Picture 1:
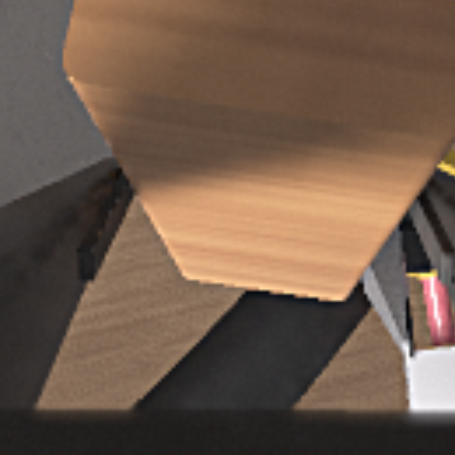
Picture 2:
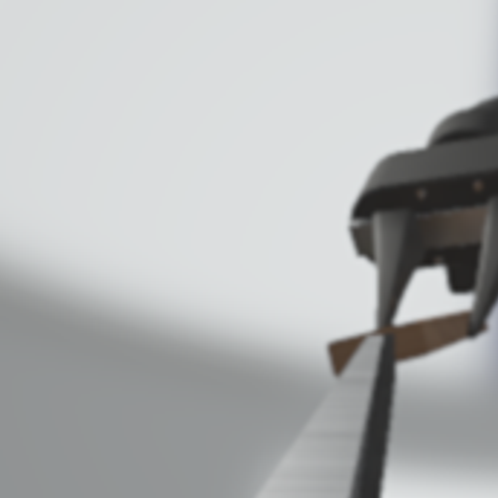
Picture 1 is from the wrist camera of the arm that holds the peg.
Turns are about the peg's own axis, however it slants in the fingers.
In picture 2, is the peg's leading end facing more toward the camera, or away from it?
Toward
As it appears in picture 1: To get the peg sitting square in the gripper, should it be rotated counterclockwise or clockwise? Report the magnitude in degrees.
Counterclockwise, 8°
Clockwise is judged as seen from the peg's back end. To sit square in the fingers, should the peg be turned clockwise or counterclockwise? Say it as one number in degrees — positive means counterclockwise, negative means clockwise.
8
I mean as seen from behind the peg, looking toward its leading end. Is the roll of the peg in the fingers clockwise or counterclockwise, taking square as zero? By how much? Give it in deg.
Clockwise, 8°
